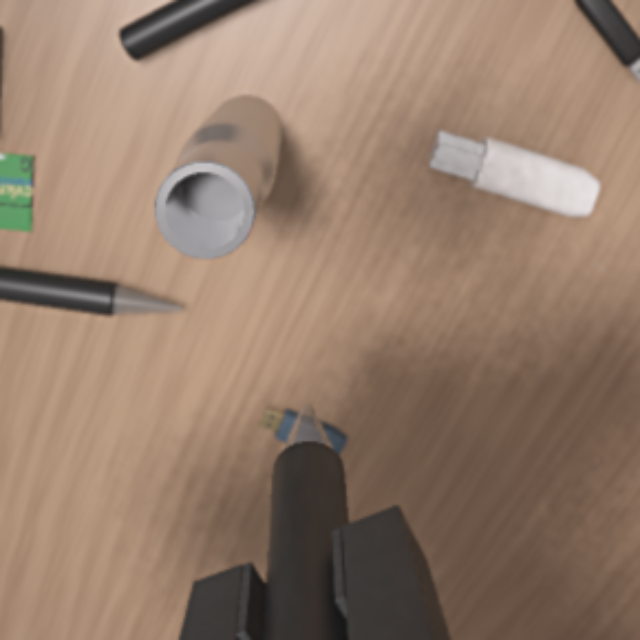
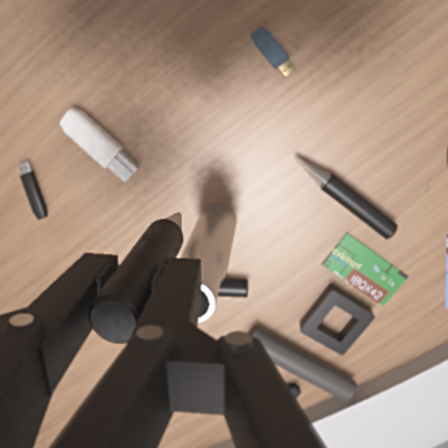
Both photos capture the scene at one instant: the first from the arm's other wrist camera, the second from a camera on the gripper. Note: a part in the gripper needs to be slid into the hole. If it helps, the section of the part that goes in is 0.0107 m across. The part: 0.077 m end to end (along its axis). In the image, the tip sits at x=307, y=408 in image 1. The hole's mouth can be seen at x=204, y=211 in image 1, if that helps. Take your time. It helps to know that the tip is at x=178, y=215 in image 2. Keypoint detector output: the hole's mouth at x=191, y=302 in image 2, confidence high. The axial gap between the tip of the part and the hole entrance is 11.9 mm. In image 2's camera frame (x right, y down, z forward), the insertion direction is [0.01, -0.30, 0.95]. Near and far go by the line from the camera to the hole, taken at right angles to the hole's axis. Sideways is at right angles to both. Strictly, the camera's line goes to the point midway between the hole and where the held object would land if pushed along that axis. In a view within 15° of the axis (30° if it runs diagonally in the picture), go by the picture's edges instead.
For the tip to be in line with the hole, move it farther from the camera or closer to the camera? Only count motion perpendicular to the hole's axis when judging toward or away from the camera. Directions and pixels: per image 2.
Farther
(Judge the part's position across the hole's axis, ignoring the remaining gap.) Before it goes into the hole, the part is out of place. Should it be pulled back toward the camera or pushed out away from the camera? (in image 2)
Pushed out
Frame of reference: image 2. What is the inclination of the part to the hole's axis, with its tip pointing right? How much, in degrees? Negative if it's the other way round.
+0.5
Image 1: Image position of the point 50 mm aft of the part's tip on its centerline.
x=310, y=571
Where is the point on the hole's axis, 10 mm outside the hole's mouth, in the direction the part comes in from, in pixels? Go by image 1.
x=197, y=224
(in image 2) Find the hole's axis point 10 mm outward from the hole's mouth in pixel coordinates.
x=187, y=314
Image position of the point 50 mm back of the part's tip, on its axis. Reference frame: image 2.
x=143, y=271
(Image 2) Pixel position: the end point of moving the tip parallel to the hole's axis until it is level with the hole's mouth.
x=184, y=205
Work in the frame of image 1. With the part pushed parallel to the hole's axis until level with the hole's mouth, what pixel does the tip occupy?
x=307, y=381
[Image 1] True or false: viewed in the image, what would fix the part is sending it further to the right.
False
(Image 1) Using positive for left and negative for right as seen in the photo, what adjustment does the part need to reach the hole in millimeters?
+25.9 mm
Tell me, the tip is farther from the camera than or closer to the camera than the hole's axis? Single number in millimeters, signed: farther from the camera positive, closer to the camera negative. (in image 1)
+31.8
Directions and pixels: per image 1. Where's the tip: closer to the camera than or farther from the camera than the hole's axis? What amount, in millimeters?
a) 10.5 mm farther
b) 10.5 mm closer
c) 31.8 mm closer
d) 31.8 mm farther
d
